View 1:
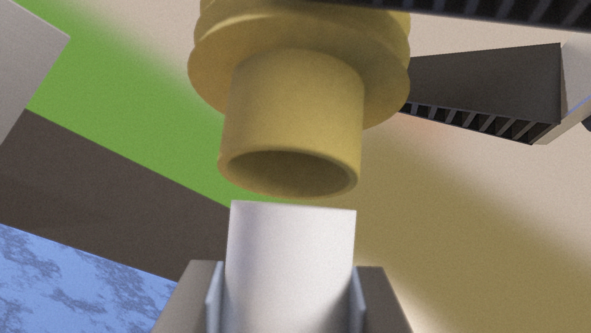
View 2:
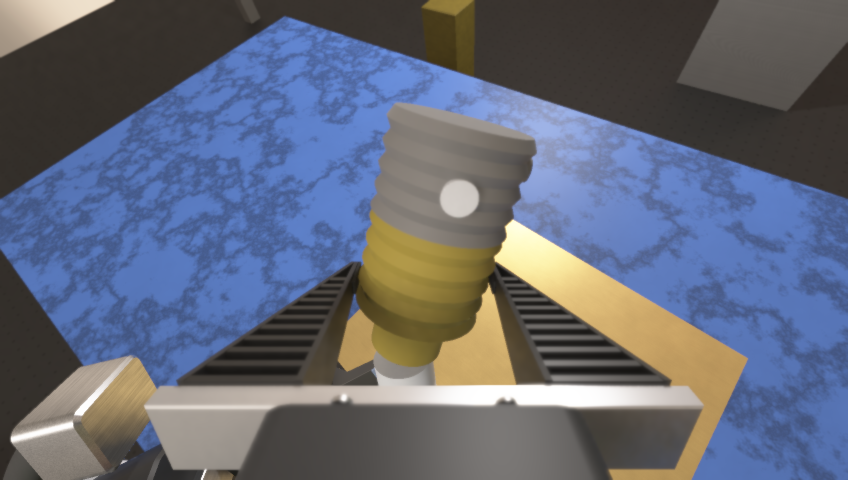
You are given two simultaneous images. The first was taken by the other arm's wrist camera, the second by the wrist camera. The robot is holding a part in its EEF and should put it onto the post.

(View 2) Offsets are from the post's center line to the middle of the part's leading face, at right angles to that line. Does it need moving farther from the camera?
No.
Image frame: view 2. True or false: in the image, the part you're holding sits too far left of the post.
False
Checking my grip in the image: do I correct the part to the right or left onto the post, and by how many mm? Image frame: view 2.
Left, 2 mm
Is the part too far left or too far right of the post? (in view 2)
right
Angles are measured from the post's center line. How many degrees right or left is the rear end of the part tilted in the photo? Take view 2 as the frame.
19° right.
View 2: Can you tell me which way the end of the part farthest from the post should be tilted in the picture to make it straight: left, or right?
Left
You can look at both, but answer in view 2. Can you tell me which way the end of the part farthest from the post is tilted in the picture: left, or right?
Right
